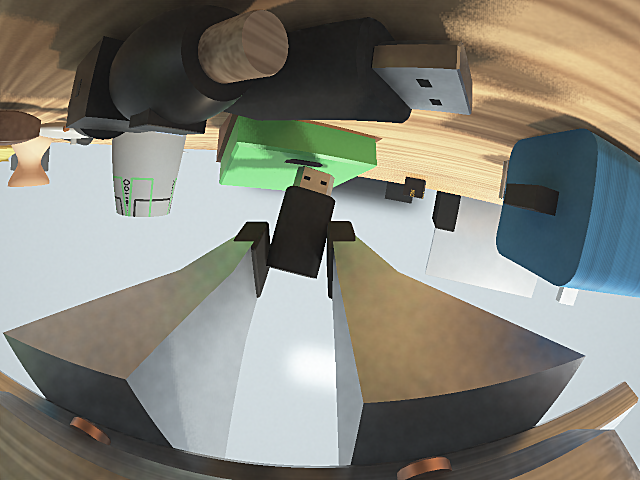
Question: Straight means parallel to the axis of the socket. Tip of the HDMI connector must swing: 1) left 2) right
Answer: 1
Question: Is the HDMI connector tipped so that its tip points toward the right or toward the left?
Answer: Its tip points toward the right.
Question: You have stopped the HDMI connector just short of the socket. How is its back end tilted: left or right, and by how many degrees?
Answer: Left, 14°
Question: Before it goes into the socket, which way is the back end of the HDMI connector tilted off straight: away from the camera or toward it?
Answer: The back end is tilted 5° toward the camera.
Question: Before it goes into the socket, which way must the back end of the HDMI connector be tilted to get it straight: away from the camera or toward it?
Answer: The back end must be tilted 5° away from the camera.
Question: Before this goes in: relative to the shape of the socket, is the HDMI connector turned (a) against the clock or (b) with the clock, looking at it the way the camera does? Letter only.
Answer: a
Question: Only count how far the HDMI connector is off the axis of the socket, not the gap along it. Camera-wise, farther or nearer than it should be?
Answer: Farther
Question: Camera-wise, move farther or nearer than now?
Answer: Nearer
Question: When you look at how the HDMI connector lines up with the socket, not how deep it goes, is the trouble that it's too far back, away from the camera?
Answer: Yes
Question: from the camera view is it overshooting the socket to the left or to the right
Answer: to the right
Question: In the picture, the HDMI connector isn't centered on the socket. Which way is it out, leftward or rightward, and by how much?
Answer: Rightward, 4.4 mm
